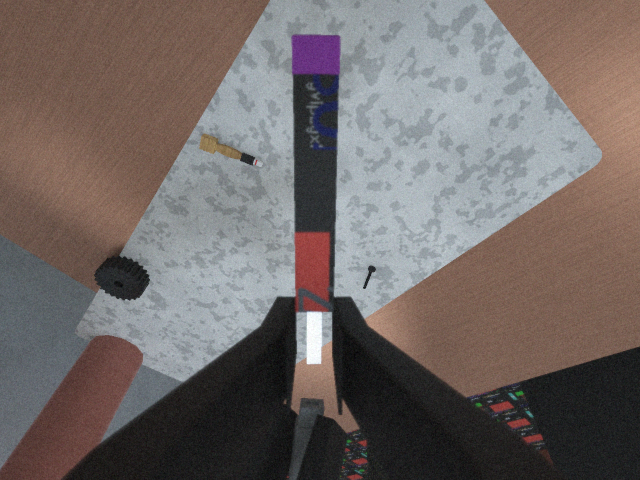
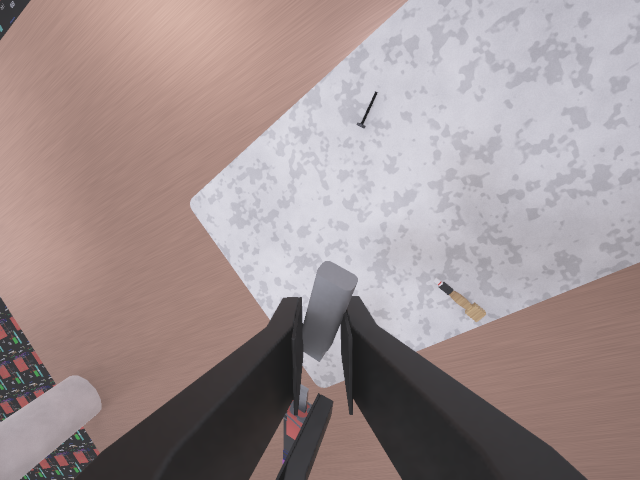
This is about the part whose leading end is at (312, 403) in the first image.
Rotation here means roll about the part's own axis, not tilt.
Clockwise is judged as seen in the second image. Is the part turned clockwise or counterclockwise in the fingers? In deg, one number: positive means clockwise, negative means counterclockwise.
31
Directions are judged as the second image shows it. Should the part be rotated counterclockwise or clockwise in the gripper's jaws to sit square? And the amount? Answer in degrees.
Counterclockwise, 31°
